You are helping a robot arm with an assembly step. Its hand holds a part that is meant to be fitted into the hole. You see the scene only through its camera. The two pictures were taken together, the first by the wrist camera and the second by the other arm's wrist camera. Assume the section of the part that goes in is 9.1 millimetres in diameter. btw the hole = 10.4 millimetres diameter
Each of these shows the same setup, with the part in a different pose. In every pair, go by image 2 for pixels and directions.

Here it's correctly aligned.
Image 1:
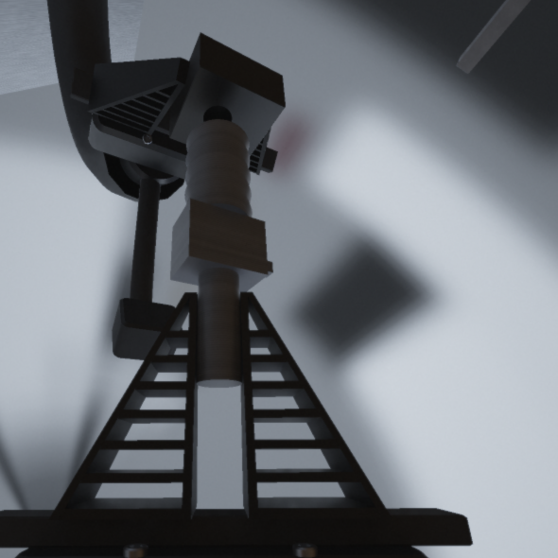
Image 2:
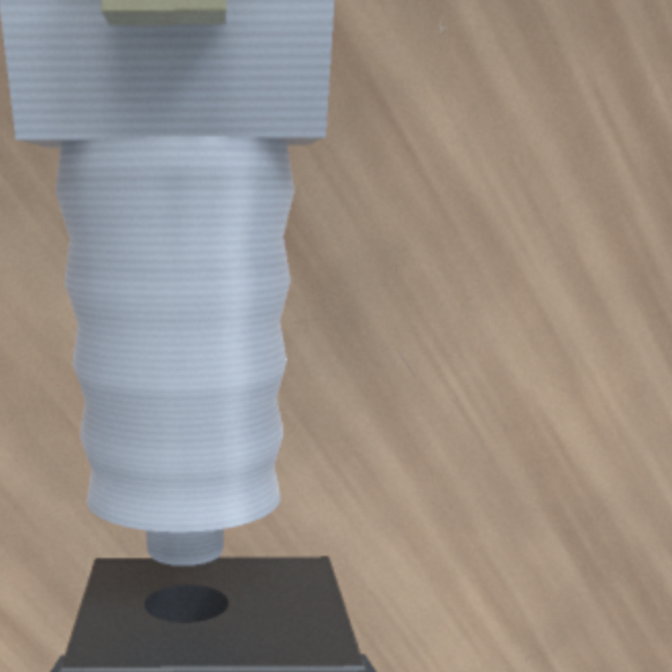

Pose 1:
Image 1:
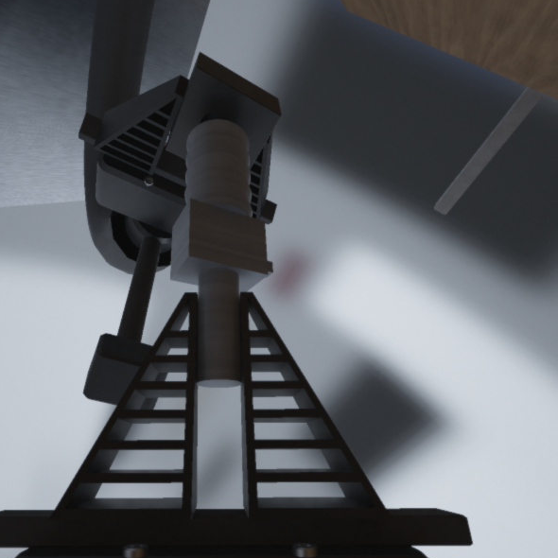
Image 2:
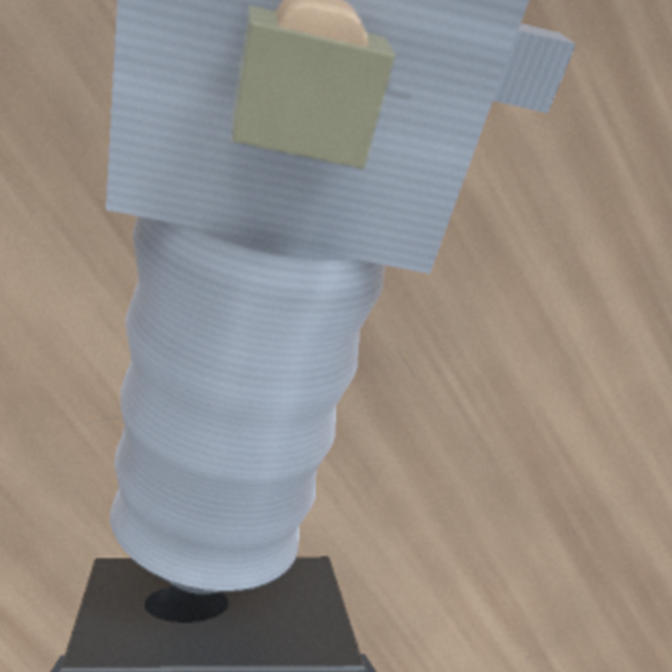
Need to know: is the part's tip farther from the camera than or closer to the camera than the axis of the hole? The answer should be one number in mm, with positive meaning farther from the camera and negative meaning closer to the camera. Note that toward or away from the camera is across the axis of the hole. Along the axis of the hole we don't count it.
1

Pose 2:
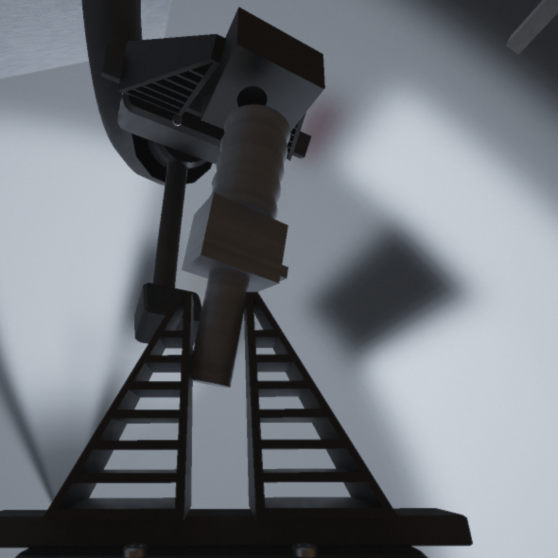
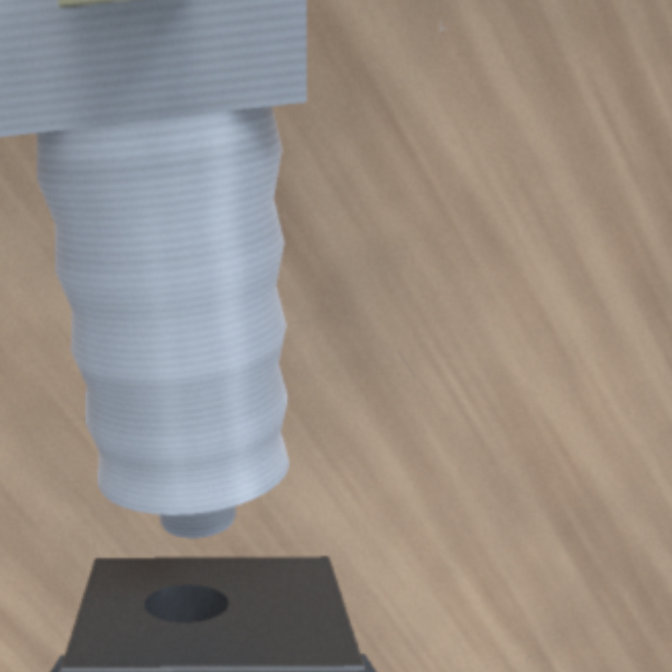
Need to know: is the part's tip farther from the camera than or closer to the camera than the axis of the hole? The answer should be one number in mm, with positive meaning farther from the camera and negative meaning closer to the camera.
3

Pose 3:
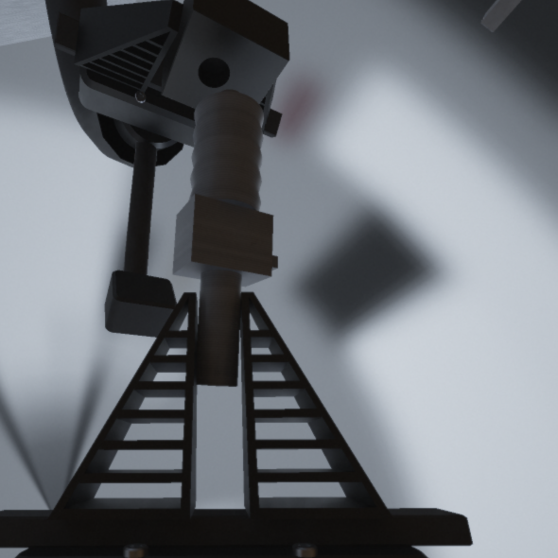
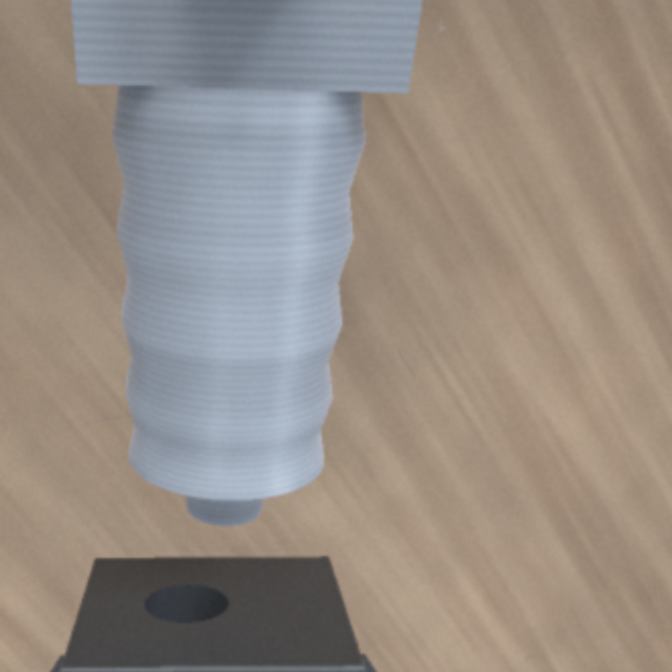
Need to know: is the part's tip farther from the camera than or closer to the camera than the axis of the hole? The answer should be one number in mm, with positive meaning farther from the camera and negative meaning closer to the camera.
2
